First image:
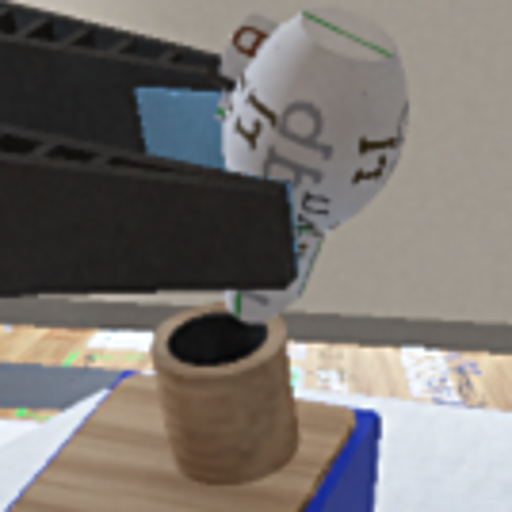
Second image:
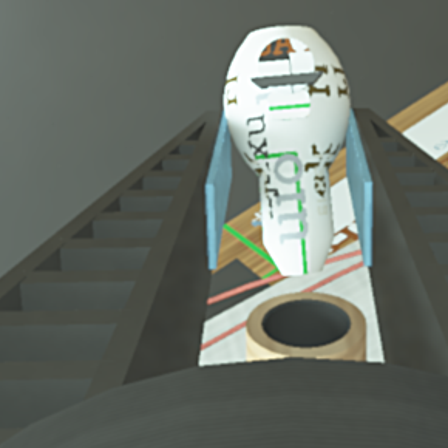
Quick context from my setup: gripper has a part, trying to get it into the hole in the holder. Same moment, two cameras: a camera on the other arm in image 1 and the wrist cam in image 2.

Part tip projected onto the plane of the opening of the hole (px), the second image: [302, 303]
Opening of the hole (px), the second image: [306, 322]
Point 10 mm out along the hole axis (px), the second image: [305, 278]
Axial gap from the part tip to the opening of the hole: 7.2 mm

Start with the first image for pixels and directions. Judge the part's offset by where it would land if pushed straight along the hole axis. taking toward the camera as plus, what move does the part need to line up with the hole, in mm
-3.6 mm
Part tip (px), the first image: [250, 307]
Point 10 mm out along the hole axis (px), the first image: [209, 289]
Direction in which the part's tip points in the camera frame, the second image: [0.09, 0.98, -0.19]

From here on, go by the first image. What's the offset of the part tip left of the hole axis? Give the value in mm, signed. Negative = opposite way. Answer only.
-6.5

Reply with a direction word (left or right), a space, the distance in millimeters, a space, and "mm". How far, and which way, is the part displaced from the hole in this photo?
right 6.5 mm
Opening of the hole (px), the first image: [217, 337]
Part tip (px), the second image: [302, 272]

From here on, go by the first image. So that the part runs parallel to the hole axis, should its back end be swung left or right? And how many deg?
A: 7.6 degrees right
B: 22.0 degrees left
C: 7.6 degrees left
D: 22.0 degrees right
B

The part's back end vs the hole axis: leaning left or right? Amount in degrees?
Right, 22.0 degrees
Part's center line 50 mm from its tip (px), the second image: [282, 43]

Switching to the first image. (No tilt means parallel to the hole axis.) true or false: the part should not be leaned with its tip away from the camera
true

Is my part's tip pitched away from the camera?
Yes.
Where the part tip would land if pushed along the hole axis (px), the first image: [255, 342]
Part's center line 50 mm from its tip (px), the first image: [343, 47]
